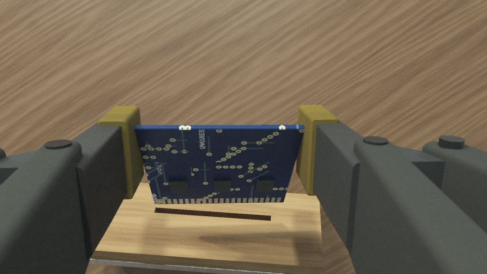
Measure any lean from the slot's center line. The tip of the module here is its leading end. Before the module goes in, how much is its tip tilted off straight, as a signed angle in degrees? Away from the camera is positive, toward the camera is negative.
+4.5°
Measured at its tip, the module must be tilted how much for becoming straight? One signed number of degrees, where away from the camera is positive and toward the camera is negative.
-4.5°
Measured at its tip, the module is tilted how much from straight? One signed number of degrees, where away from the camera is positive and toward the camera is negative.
+4.5°
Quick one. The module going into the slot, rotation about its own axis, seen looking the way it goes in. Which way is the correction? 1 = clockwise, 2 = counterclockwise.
1
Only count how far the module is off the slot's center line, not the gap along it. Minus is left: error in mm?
3.0 mm
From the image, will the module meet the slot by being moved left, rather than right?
Yes
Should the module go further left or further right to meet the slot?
left
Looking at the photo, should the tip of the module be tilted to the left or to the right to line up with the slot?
To the right.
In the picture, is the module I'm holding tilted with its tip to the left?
Yes
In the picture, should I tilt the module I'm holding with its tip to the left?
No
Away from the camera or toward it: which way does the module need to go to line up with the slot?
away
